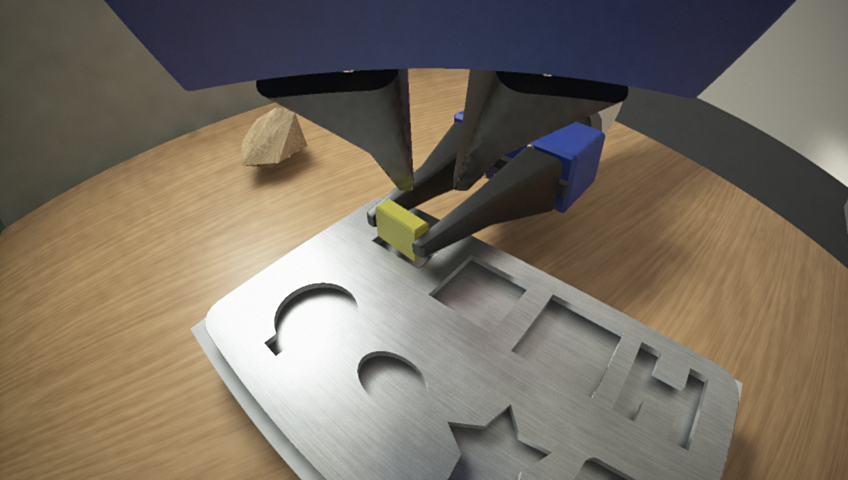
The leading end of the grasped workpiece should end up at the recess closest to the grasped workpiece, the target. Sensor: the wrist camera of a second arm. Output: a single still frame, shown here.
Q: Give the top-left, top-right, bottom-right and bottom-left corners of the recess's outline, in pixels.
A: (375, 240), (391, 229), (433, 253), (418, 265)
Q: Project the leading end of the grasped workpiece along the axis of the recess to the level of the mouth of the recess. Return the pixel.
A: (402, 247)
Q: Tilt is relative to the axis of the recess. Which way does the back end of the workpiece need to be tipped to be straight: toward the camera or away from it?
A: The back end needs to be tipped away from the camera.
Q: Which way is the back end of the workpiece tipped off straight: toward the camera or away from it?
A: The back end is tipped toward the camera.
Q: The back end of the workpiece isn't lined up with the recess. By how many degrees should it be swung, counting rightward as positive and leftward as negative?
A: -2°
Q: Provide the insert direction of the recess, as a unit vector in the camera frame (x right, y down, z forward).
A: [0.02, 0.76, 0.65]
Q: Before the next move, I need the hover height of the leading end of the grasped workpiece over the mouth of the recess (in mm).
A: 2 mm
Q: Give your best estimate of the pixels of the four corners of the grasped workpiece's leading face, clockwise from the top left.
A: (380, 236), (390, 229), (424, 253), (414, 261)
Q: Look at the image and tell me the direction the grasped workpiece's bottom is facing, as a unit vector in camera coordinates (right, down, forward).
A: [-0.02, 0.73, 0.68]
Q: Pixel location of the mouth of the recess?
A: (404, 246)
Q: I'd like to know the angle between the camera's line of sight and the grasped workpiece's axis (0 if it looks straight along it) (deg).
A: 46°
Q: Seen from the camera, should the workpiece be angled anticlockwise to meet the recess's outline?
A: Yes
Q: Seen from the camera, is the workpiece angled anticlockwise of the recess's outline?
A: No
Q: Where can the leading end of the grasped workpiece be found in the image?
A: (401, 244)
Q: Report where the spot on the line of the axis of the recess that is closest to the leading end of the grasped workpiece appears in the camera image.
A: (403, 244)
